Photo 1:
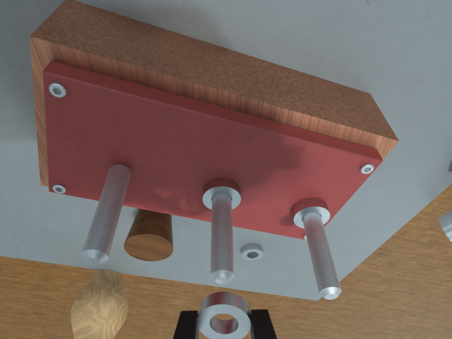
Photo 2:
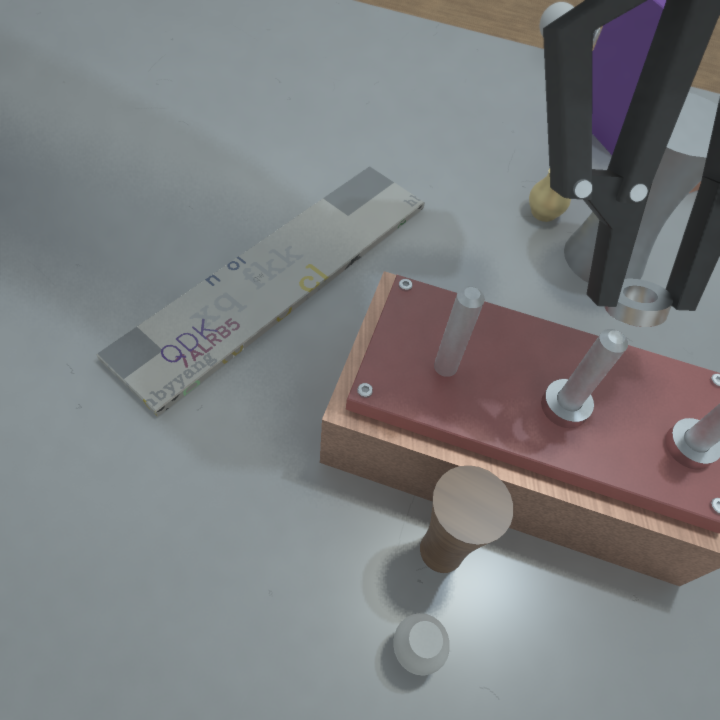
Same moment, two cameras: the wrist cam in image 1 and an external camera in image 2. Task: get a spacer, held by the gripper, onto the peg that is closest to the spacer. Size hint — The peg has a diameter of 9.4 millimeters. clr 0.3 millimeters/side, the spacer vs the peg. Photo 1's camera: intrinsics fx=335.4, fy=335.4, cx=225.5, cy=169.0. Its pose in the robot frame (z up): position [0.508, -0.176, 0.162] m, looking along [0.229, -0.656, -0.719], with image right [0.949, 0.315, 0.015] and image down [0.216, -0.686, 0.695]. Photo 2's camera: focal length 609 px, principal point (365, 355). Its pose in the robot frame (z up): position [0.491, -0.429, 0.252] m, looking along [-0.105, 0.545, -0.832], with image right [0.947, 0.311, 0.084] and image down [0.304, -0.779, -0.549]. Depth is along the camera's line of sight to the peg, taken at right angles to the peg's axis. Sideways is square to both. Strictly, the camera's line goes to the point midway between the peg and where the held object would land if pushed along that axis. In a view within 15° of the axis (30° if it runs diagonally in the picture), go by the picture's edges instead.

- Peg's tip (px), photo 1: (222, 280)
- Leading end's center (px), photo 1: (225, 310)
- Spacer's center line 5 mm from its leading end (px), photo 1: (224, 321)
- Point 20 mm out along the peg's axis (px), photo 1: (222, 334)
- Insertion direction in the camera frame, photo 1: [-0.02, -0.69, 0.72]
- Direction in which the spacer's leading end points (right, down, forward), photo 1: [0.06, -0.42, 0.90]
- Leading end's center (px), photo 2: (635, 310)
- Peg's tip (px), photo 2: (616, 337)
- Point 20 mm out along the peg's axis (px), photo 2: (645, 298)
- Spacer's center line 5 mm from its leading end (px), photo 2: (639, 296)
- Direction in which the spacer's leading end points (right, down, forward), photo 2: [0.00, 0.79, 0.61]
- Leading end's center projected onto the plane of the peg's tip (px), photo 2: (618, 333)
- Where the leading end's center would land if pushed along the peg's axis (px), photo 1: (224, 278)

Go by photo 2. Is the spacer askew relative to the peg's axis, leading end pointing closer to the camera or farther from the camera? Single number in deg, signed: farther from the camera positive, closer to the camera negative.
-11.9

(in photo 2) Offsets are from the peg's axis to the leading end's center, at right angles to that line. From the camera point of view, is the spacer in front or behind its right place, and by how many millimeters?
Behind, 1.7 mm

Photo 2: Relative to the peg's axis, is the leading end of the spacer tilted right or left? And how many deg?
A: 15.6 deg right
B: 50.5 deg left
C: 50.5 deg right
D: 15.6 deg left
A

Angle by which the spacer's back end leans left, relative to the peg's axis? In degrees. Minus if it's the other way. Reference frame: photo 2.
15.6
